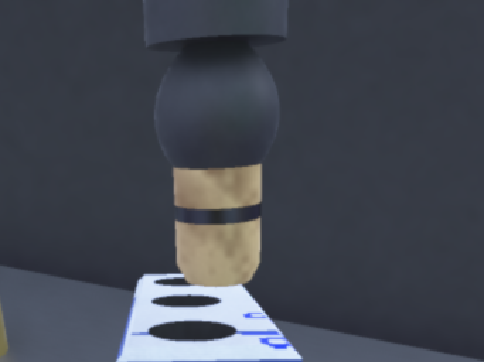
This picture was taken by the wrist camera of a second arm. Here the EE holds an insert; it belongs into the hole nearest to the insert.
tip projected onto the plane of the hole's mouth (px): (218, 325)
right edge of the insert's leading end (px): (251, 277)
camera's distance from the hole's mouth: 10.6 cm

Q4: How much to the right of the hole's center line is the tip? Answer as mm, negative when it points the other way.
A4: 4.9

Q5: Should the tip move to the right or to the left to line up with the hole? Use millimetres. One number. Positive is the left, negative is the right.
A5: 4.9
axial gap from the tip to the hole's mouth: 9.3 mm
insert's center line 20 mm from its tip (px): (217, 168)
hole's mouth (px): (192, 330)
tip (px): (218, 277)

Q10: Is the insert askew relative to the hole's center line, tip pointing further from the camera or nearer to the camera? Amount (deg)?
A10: 7 degrees further

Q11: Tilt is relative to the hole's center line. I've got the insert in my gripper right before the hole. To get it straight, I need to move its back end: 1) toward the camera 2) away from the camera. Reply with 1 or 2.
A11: 2

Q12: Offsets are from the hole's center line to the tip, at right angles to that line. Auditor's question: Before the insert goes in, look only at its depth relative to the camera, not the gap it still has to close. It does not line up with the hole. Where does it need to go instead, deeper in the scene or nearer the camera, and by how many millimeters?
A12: Nearer the camera, 3.6 mm

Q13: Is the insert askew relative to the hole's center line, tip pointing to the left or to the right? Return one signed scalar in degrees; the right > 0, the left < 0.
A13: 1

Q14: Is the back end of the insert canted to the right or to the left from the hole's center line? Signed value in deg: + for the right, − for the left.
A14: -1
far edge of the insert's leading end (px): (217, 269)
